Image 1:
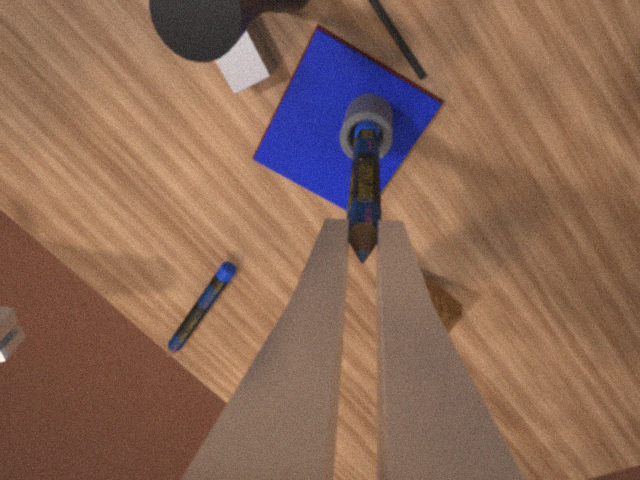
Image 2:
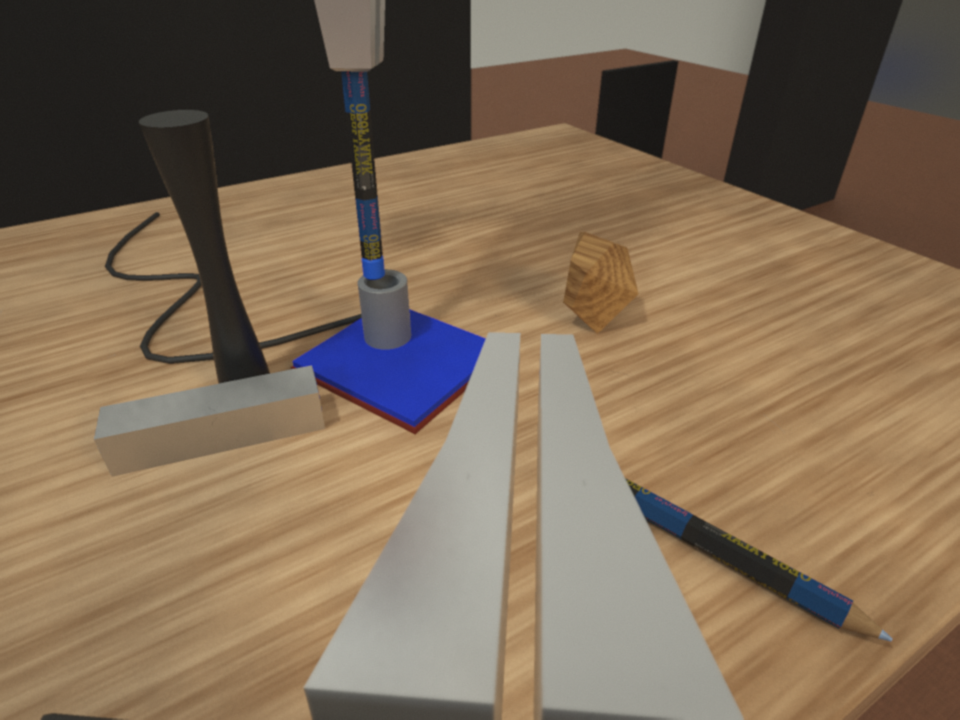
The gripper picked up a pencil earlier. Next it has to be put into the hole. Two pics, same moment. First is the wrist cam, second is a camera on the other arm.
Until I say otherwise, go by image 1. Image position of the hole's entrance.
(365, 138)
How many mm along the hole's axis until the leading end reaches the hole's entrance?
2.0 mm
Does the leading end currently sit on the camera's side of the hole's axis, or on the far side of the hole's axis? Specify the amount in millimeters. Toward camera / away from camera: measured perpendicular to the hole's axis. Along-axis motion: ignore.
4.1 mm to the camera's side
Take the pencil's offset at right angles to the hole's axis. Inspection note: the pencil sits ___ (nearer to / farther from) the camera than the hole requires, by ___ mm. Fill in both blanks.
Nearer to, 4.1 mm
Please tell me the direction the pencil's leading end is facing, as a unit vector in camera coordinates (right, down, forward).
[0.10, -0.52, 0.85]
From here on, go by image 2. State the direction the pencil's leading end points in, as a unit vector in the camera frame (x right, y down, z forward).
[0.00, 0.83, 0.55]
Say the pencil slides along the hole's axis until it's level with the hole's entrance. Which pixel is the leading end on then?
(374, 279)
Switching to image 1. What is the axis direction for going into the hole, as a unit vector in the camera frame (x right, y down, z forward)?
[0.13, -0.52, 0.85]
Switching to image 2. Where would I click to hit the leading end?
(374, 276)
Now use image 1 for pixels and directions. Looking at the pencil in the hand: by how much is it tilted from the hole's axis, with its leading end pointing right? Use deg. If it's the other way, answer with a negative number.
-2
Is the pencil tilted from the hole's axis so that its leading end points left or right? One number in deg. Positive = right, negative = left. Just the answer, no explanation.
-2
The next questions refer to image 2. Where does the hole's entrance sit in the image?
(382, 280)
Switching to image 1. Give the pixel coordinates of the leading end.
(366, 131)
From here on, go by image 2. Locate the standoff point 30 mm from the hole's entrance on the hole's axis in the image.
(376, 224)
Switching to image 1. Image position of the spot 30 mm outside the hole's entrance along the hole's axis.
(362, 162)
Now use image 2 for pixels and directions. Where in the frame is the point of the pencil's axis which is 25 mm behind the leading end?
(369, 228)
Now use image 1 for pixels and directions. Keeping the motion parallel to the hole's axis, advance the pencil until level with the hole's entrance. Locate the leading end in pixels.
(367, 130)
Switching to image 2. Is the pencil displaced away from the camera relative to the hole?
Yes
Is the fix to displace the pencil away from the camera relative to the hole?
No
